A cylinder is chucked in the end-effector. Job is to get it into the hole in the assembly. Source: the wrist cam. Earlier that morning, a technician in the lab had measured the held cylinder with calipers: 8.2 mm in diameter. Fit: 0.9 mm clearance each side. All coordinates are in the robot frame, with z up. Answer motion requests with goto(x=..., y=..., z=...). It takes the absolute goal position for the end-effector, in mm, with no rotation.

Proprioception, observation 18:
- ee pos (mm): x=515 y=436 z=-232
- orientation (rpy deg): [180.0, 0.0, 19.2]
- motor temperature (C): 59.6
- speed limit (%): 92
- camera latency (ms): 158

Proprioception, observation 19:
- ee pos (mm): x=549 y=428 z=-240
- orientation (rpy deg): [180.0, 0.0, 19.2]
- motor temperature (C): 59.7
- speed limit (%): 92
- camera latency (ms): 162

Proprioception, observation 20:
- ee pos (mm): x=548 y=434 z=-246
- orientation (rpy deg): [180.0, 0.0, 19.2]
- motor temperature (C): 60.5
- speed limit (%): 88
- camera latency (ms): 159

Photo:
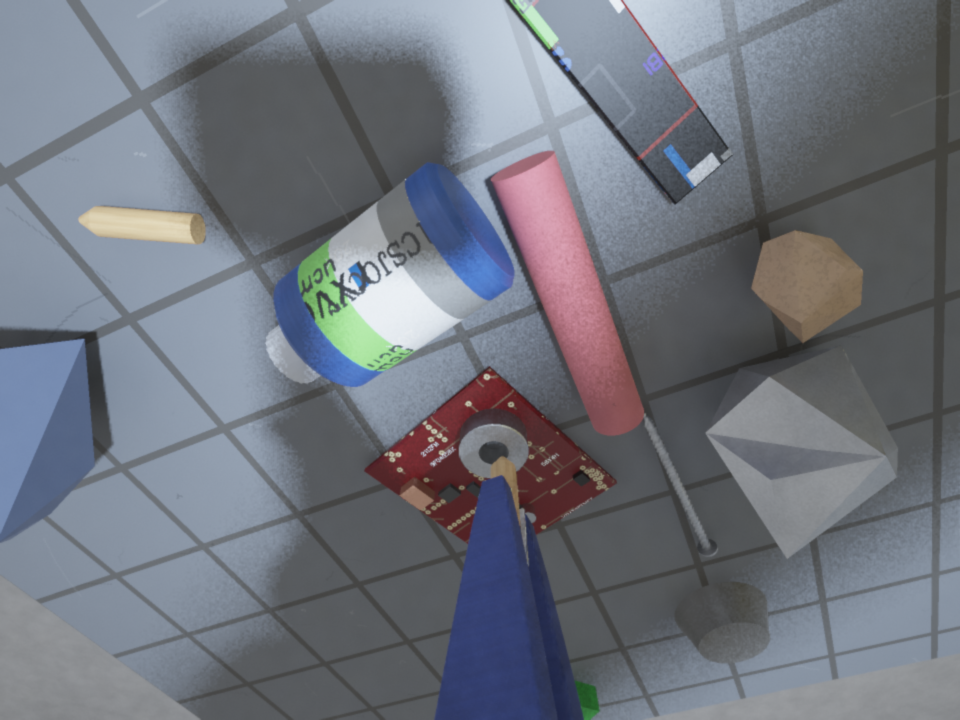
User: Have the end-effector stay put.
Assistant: goto(x=548, y=434, z=-246)
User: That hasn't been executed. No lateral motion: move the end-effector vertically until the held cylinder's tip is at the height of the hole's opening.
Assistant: goto(x=548, y=434, z=-247)
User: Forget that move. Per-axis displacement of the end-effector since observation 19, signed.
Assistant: x=-1 y=6 z=-6
